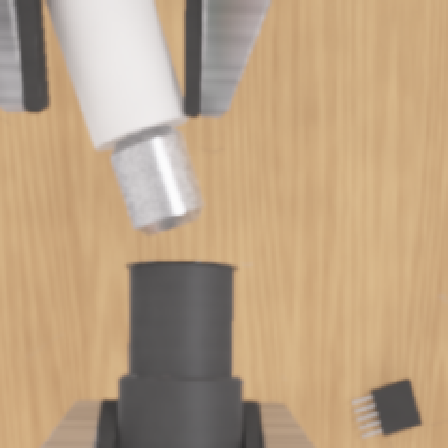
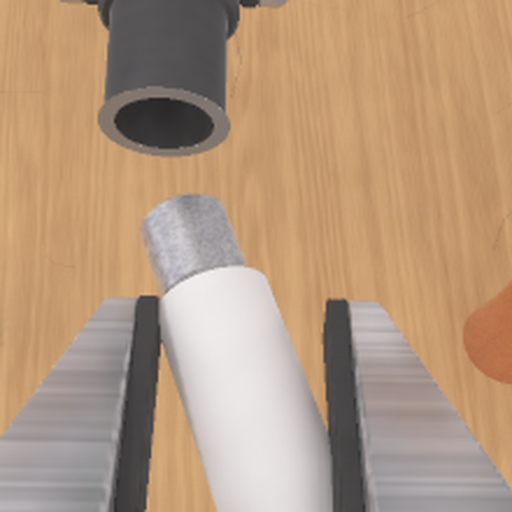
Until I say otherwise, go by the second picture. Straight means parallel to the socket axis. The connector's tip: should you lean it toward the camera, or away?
toward
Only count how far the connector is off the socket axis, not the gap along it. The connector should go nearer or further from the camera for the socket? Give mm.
Nearer, 9.6 mm.
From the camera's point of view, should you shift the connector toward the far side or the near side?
The near side
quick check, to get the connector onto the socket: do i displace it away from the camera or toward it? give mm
toward the camera, 9.6 mm
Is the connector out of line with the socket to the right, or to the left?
right
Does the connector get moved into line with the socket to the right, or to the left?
left
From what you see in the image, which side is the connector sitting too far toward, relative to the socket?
The right
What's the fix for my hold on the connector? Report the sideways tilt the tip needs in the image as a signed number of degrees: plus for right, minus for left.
18.1°
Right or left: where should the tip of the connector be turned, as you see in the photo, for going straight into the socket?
right
